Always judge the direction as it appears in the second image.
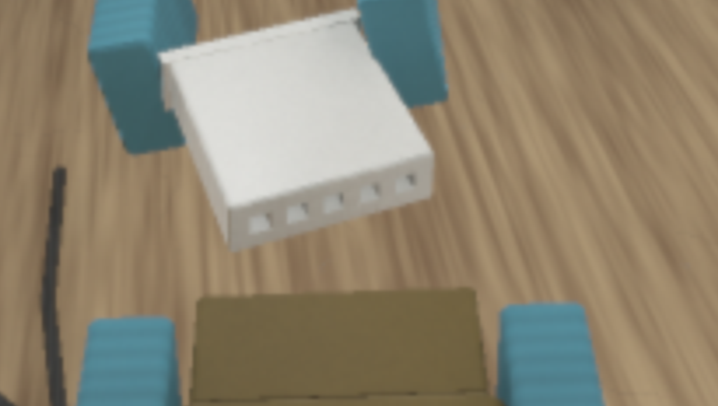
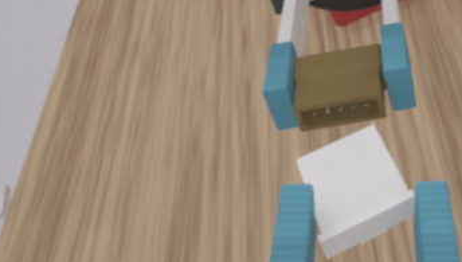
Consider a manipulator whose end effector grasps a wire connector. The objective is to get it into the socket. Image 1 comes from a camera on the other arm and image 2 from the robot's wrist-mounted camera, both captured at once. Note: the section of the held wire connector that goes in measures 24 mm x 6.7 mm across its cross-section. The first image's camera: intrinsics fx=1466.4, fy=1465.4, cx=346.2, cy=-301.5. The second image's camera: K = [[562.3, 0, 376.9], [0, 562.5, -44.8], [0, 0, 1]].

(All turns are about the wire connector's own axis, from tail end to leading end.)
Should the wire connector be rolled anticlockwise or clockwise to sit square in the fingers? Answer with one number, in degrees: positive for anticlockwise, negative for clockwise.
-12.7
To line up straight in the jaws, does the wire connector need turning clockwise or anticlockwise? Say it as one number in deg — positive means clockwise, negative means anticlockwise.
12.7
